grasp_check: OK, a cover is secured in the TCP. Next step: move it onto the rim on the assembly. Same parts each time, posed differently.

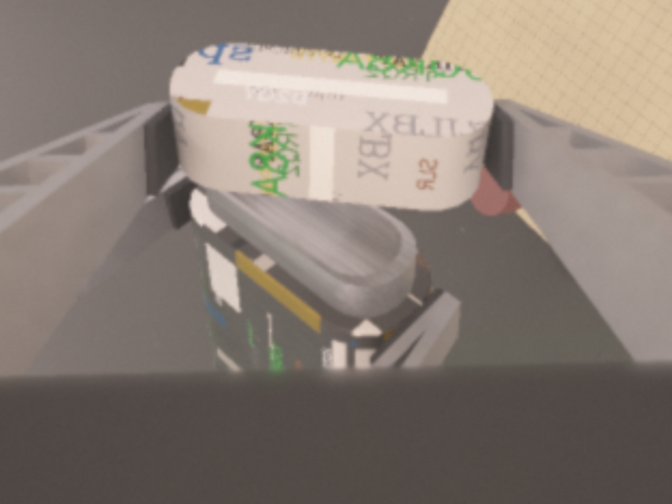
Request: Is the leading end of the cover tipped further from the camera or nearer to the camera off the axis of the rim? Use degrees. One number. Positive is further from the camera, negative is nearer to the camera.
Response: 1
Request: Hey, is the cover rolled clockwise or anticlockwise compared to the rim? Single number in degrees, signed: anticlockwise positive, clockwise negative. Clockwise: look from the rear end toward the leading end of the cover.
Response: 37
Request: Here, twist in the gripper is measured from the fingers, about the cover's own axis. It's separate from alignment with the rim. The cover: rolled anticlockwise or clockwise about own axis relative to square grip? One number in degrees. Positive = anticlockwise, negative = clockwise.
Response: -7
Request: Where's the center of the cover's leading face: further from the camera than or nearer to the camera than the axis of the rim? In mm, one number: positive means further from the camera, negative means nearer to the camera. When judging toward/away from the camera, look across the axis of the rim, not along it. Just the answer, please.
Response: -7
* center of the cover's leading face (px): (329, 159)
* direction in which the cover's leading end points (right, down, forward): [-0.04, 0.81, 0.59]

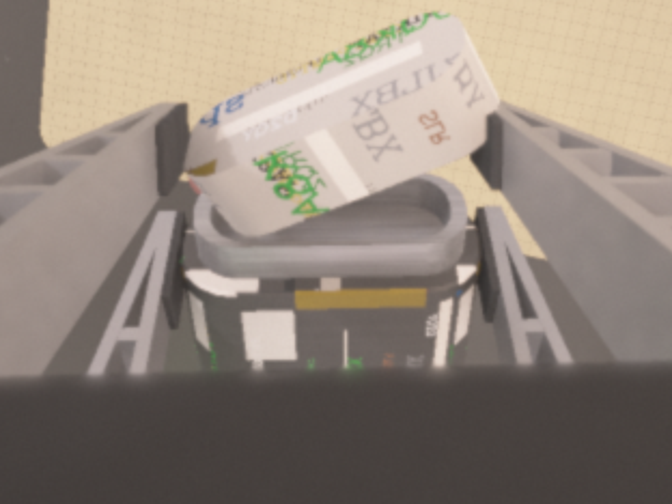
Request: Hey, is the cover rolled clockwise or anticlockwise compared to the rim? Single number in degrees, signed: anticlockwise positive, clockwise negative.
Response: 0
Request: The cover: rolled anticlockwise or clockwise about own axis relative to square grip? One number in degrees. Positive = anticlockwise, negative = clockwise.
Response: 0
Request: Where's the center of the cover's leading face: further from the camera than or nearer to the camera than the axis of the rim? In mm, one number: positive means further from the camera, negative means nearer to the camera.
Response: 0
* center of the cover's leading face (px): (359, 157)
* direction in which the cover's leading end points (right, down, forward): [0.45, 0.72, 0.53]

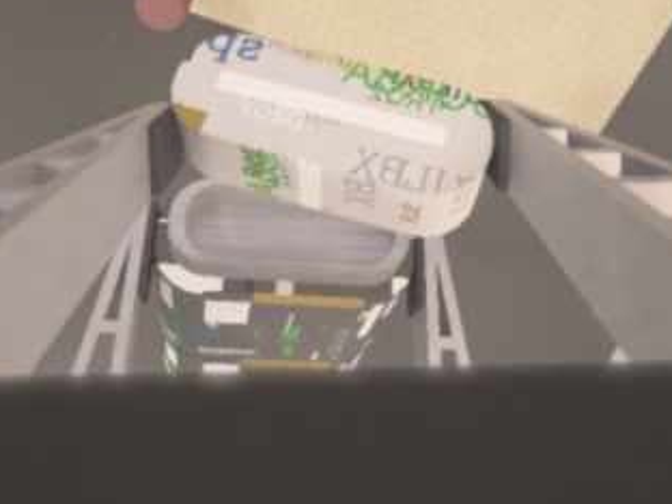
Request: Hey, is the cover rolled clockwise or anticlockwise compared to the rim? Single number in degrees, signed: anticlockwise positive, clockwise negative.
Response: -16
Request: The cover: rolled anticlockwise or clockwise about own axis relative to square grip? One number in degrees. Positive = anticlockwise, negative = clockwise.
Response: -18
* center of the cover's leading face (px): (330, 157)
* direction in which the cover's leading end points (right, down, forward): [-0.03, 0.58, 0.82]

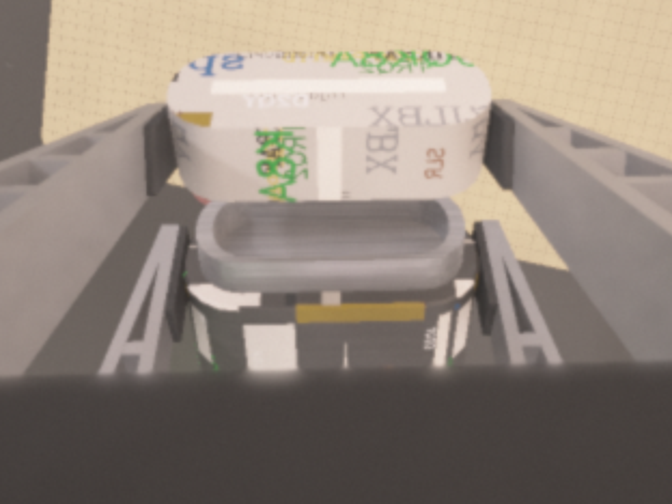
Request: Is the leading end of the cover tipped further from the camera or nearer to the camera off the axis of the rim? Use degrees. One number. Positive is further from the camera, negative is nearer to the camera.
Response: 0
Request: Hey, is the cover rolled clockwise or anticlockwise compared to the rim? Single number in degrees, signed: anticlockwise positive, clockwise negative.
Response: 0
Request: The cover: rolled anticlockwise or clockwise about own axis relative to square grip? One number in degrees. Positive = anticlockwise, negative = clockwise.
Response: 0
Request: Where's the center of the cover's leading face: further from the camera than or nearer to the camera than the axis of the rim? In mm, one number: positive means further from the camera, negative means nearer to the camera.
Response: 0
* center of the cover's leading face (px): (330, 159)
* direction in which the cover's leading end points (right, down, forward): [-0.01, 0.81, 0.58]

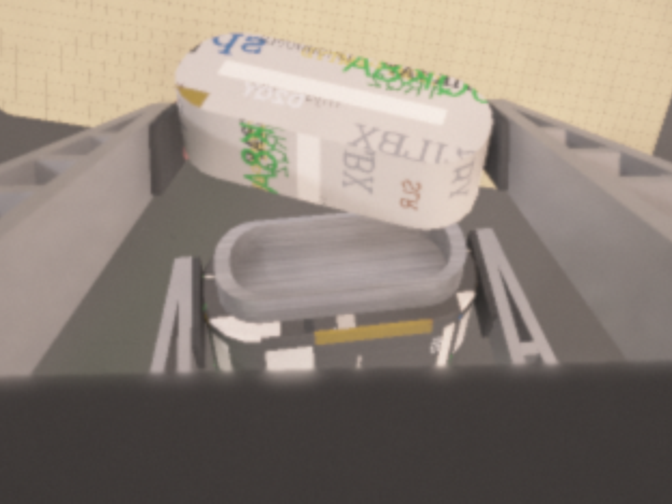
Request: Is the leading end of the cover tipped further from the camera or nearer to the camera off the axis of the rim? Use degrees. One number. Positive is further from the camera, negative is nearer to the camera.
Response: -3
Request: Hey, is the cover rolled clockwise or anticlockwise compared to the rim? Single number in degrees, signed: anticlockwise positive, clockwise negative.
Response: -24
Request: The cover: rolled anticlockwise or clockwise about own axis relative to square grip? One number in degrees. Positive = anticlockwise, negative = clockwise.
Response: -18
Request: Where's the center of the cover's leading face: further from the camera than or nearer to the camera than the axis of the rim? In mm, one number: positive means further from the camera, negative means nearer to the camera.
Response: 1
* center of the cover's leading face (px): (329, 159)
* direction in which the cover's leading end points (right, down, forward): [-0.04, 0.75, 0.66]

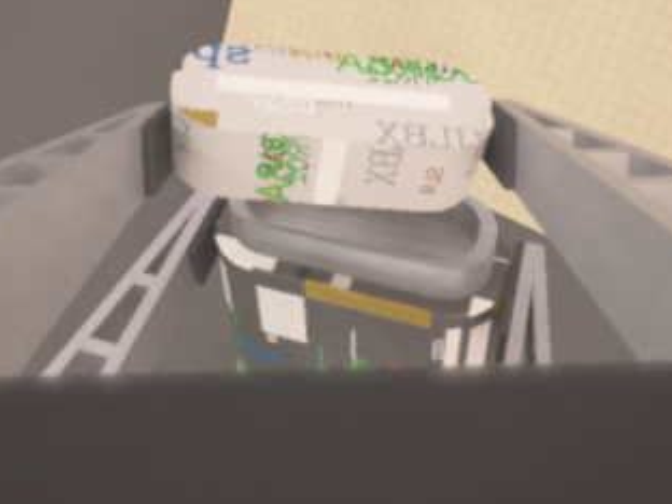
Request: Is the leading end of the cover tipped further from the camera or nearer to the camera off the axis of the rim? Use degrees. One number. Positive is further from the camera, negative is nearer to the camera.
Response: 3
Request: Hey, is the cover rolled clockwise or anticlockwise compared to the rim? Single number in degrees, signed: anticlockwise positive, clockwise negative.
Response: 19
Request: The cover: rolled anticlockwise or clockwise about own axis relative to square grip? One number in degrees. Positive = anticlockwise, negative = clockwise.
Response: 0
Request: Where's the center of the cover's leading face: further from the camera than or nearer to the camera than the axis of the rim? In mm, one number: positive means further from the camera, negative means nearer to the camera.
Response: 2
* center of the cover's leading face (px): (324, 159)
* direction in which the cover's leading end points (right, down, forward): [-0.15, 0.74, 0.65]
